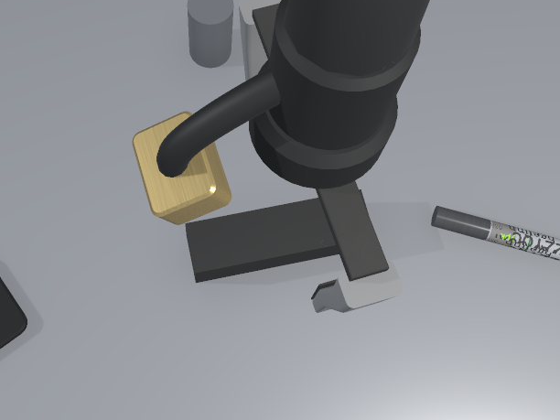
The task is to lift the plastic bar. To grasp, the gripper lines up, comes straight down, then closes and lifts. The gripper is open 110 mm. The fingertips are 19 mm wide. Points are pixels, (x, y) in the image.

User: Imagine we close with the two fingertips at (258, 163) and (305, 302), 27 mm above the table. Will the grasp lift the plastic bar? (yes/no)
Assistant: yes
